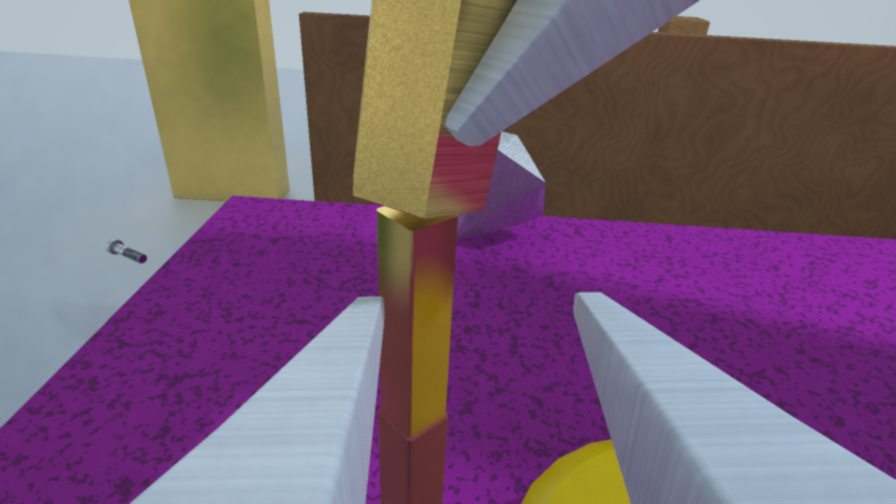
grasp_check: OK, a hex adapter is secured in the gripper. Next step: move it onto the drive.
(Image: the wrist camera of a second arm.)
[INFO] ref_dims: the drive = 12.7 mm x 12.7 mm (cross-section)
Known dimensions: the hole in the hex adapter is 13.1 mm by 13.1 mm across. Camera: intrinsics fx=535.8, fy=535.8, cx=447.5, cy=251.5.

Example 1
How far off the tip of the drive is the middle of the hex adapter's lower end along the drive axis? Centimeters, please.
0.56 cm
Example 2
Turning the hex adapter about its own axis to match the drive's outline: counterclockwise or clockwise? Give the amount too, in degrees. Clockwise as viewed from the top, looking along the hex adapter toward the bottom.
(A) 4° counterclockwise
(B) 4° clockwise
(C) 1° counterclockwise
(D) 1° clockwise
A
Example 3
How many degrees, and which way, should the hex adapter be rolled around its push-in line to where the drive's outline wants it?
4° counterclockwise.
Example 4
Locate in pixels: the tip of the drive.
(417, 212)
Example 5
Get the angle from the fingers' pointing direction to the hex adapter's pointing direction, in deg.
38°
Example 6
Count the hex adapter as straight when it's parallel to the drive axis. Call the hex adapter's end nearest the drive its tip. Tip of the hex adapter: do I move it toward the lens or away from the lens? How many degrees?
Away from the lens, 4°
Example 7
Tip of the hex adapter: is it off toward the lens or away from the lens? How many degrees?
Toward the lens, 4°
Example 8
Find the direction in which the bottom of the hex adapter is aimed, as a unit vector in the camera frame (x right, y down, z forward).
[-0.17, 0.89, 0.42]
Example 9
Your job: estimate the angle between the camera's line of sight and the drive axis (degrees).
64°
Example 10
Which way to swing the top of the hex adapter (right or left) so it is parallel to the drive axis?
Left
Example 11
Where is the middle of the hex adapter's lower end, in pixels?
(416, 191)
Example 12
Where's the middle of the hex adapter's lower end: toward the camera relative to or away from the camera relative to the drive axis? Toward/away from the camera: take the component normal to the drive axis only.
Toward
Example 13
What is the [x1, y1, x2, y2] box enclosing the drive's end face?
[374, 194, 460, 232]
